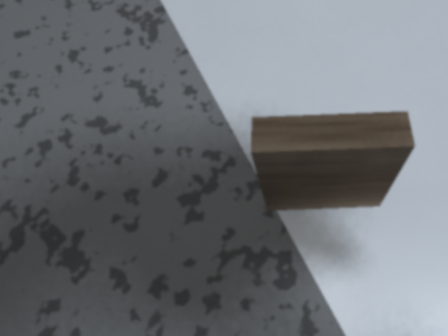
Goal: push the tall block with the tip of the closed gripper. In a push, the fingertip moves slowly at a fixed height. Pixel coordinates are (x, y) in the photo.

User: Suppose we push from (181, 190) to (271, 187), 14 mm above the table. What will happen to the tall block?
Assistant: It slides along with almost no turn.
